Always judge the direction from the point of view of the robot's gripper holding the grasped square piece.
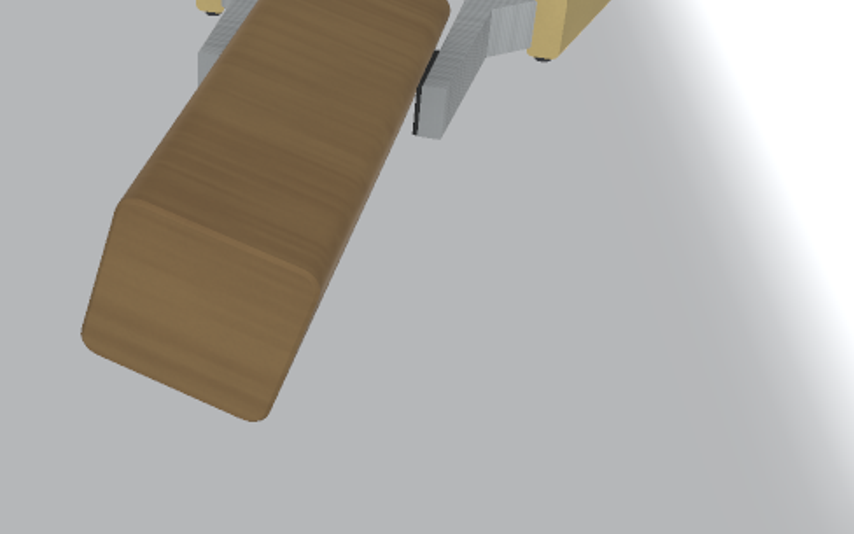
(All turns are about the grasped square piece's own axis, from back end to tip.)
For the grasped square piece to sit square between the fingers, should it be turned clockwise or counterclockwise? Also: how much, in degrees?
16° clockwise

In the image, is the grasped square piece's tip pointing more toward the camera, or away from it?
Toward
